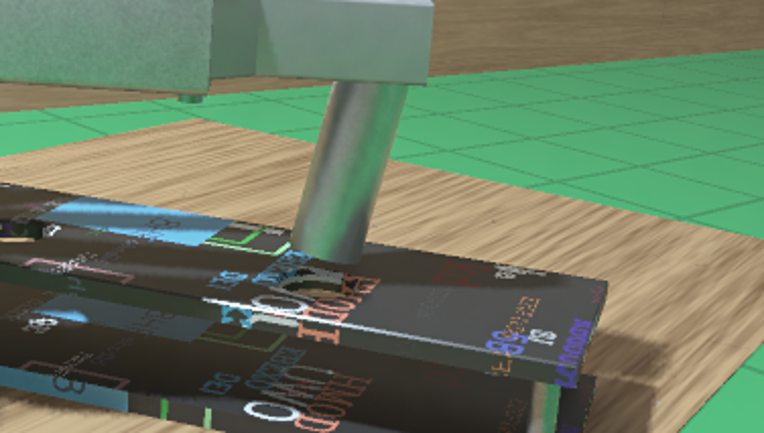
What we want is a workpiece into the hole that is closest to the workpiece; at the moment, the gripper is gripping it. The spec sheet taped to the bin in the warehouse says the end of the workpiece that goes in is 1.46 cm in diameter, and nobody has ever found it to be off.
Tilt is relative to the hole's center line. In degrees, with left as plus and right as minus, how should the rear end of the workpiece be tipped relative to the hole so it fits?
+11°

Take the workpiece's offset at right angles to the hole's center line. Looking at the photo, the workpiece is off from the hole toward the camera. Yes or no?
No

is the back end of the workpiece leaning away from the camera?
yes

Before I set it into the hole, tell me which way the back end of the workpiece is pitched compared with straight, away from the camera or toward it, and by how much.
Away from the camera by 3°
